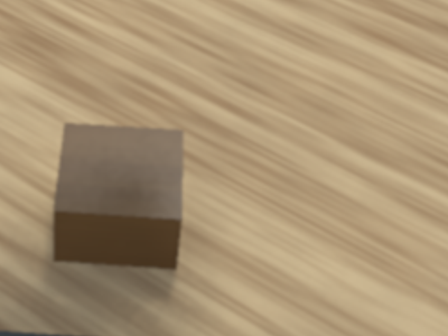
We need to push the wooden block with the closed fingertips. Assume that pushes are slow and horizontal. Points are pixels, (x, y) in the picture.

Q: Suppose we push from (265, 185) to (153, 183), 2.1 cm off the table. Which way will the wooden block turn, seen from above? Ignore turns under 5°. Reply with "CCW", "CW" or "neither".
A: neither
